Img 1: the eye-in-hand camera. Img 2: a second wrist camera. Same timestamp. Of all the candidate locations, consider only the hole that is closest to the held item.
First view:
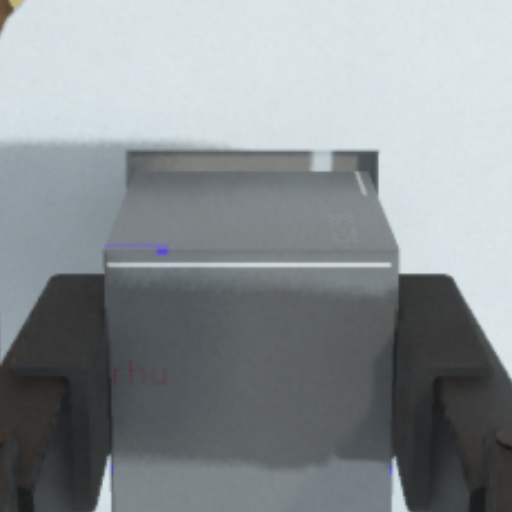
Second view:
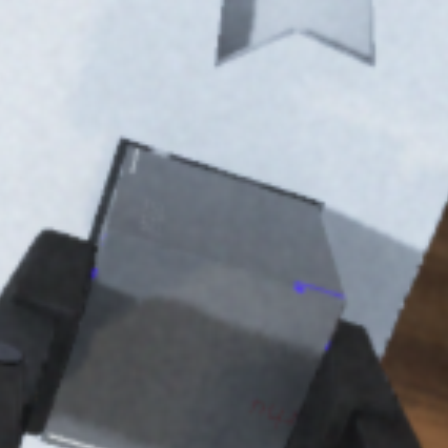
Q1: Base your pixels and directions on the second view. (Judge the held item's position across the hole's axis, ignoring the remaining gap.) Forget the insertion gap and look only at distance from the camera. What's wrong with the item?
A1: Too close to the camera.
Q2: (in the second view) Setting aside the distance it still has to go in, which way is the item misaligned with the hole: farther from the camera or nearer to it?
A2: Nearer
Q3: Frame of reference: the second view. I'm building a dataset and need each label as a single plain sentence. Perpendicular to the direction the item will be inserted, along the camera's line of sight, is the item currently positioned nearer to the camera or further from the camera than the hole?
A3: It is positioned nearer to the camera.
